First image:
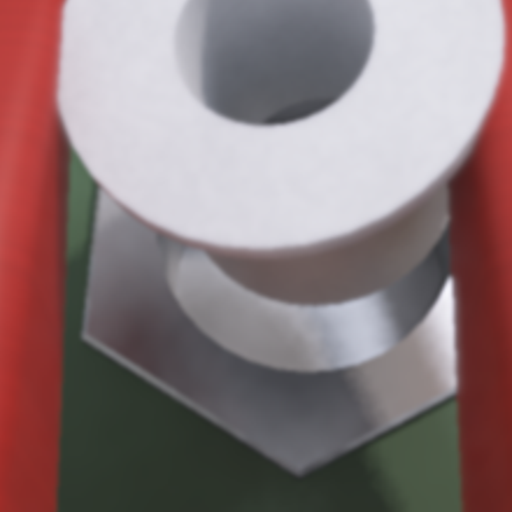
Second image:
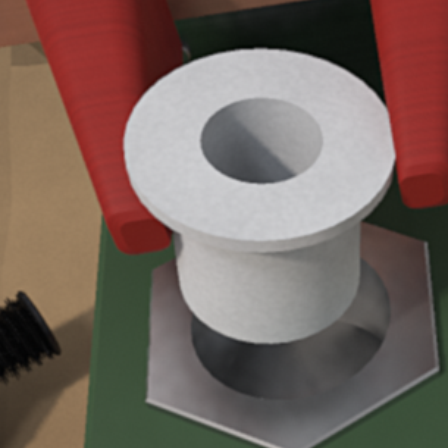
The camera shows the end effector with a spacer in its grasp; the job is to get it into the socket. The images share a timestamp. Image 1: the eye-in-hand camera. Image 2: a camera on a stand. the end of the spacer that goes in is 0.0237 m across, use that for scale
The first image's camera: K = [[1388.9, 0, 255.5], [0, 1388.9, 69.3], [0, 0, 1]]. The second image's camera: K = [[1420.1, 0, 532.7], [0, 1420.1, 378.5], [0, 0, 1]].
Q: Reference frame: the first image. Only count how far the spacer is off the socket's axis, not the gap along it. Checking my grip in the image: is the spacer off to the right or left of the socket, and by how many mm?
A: Right, 1 mm
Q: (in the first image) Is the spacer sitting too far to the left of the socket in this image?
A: No
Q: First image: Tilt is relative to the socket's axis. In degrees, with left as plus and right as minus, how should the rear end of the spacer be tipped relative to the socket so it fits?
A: -7.5°
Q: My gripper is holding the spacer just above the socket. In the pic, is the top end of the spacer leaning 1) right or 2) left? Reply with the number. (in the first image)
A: 2
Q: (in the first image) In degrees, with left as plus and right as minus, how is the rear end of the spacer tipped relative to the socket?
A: +7.5°
